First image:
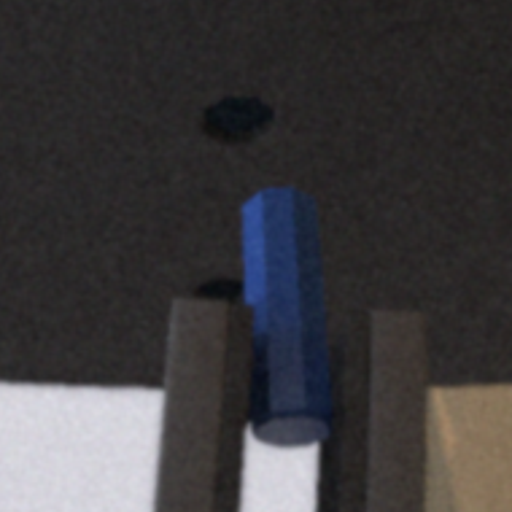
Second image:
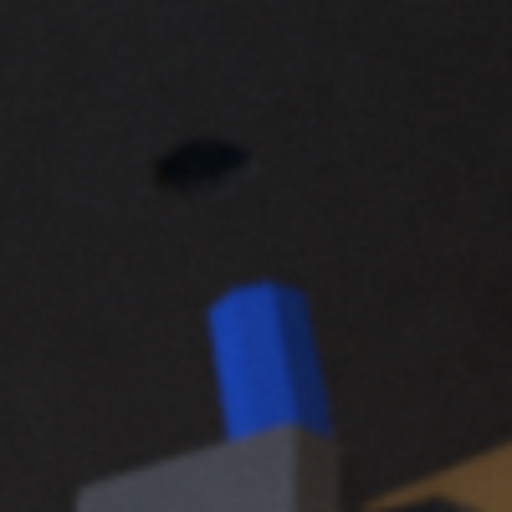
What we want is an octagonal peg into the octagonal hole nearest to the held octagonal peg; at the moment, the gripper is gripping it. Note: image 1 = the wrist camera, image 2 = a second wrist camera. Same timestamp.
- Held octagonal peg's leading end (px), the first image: (280, 207)
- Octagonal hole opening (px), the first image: (239, 122)
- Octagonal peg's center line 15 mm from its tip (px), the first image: (286, 325)
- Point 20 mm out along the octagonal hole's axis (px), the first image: (242, 271)
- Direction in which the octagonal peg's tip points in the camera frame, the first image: [0.01, -0.66, 0.75]
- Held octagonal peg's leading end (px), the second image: (258, 306)
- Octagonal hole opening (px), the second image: (204, 171)
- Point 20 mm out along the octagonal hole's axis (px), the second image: (226, 381)
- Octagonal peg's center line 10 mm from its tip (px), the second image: (277, 415)
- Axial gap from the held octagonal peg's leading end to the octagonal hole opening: 12.2 mm
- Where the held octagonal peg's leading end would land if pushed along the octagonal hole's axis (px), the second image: (243, 185)
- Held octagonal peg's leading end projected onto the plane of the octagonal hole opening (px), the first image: (276, 119)

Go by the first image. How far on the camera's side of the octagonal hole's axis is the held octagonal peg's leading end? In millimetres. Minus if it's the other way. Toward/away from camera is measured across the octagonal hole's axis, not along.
0.3

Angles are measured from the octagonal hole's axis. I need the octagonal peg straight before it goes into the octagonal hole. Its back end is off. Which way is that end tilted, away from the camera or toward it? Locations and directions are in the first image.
Toward the camera.

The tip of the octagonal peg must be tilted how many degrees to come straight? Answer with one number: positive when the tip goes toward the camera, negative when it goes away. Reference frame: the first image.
+4°

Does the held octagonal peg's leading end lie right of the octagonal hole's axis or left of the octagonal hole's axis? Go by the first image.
Right

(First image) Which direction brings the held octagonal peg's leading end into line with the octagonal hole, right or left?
Left

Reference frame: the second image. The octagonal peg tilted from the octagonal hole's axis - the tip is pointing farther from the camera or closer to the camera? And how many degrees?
2 deg farther
